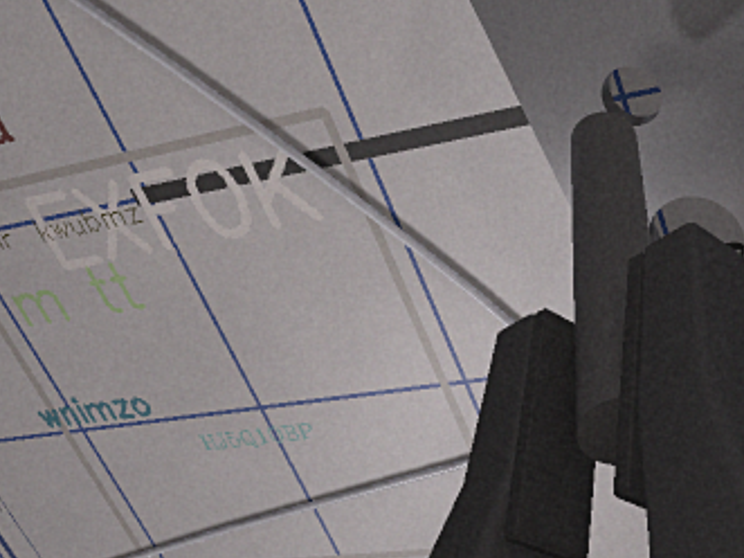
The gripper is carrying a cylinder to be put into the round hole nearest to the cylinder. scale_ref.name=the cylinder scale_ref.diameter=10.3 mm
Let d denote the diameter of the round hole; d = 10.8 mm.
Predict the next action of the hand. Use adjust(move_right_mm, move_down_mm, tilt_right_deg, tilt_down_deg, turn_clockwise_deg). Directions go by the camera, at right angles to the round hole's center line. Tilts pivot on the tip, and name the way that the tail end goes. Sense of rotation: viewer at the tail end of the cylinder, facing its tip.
adjust(-0.7, -0.9, -18, -9, 0)
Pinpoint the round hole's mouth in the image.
[631, 96]
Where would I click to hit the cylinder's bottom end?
[604, 141]
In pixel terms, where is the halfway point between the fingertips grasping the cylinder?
[616, 299]
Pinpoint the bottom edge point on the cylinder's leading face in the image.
[605, 169]
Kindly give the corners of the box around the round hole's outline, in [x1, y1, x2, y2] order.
[601, 66, 661, 125]
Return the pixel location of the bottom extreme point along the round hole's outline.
[632, 125]
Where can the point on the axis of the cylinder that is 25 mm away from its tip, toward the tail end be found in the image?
[611, 235]
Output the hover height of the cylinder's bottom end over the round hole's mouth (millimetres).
19
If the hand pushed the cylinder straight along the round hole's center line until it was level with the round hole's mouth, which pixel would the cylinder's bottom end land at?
[635, 101]
